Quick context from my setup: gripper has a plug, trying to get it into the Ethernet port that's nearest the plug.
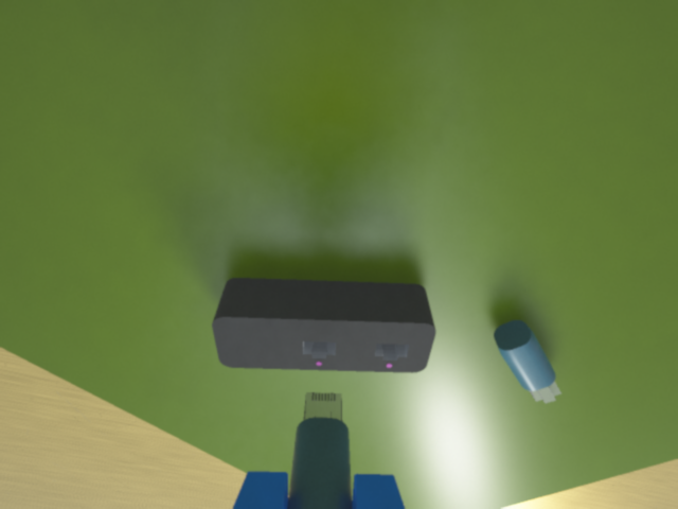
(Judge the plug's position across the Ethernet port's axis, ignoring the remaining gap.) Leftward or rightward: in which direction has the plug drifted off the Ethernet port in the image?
Rightward

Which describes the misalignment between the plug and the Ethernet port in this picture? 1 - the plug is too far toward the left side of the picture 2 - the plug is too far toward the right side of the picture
2

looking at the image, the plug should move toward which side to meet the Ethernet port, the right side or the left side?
the left side

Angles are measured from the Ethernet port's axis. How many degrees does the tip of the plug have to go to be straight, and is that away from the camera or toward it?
16°, toward the camera

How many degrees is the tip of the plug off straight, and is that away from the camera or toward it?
16°, away from the camera
